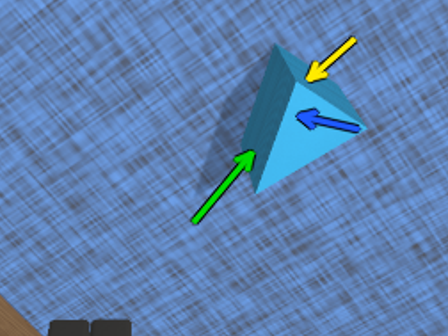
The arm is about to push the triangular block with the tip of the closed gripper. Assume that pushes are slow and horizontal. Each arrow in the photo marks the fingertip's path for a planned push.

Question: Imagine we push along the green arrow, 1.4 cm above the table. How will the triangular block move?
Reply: It slides along with almost no turn.
